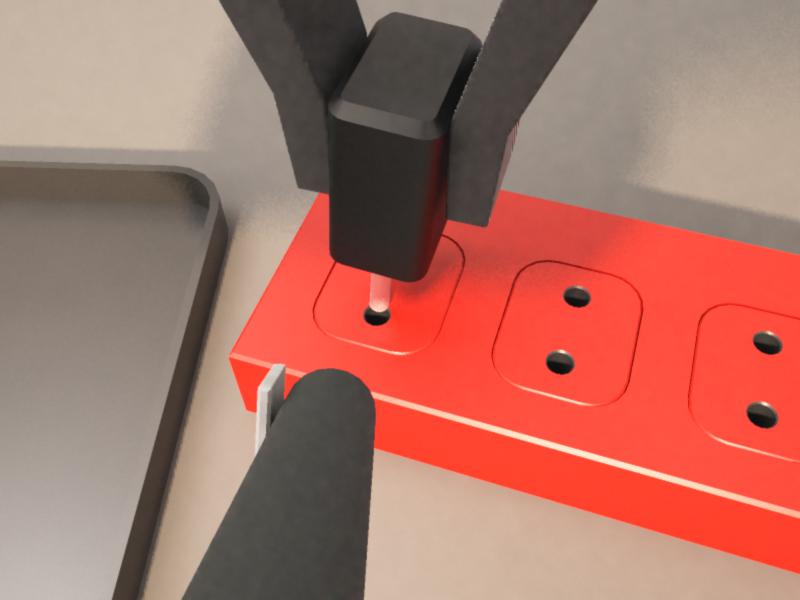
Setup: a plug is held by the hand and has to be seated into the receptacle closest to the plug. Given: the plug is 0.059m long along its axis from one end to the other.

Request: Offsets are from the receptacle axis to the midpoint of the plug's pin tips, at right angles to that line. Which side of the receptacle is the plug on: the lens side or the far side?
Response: the far side

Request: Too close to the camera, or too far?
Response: Too far.

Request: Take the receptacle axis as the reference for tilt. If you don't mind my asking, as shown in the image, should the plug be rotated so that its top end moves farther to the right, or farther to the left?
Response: Its top end should move 5° farther to the left.

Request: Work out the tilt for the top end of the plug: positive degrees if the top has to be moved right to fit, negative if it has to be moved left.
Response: -5°
